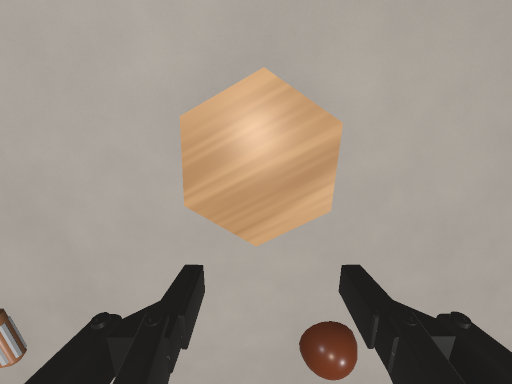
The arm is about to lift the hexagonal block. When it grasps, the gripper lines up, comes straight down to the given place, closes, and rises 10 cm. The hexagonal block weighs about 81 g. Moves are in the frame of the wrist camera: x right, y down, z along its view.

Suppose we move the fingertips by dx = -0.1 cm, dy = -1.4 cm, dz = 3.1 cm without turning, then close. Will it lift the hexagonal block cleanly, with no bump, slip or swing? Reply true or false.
false

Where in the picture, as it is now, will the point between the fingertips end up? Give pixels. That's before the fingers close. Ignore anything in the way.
(265, 232)

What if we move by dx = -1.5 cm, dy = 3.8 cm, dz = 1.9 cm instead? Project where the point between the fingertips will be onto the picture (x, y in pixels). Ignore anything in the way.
(239, 338)
